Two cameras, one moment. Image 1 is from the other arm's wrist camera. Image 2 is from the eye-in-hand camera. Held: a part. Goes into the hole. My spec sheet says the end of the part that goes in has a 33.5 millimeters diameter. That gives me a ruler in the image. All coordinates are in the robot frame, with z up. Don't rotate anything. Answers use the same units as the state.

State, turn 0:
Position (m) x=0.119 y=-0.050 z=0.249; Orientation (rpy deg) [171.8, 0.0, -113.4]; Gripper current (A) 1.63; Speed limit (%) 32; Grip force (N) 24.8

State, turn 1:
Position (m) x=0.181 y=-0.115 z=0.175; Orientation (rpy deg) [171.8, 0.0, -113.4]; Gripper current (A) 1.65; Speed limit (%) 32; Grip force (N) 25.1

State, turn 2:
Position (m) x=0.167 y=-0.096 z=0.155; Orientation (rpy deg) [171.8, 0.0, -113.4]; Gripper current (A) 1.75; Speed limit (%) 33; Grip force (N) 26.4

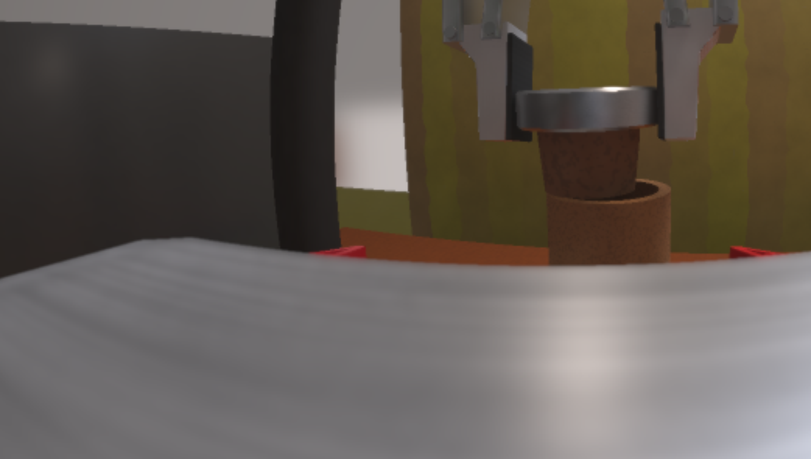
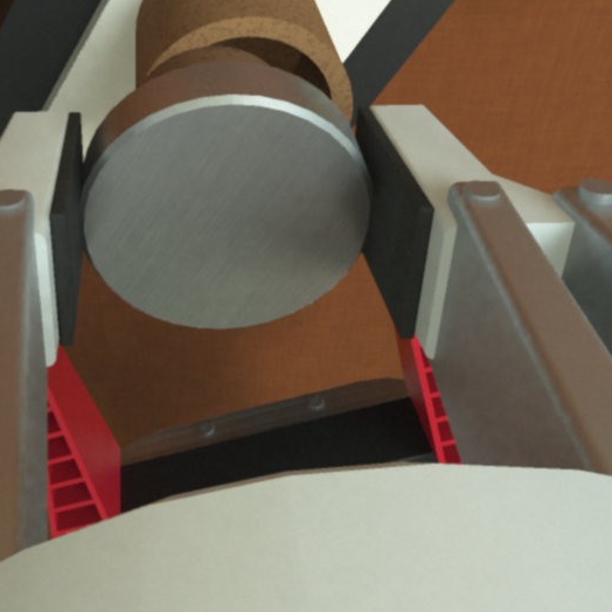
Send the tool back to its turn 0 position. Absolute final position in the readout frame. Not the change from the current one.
x=0.119 y=-0.050 z=0.249
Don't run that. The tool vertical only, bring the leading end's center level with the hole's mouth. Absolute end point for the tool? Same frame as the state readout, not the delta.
x=0.167 y=-0.096 z=0.155
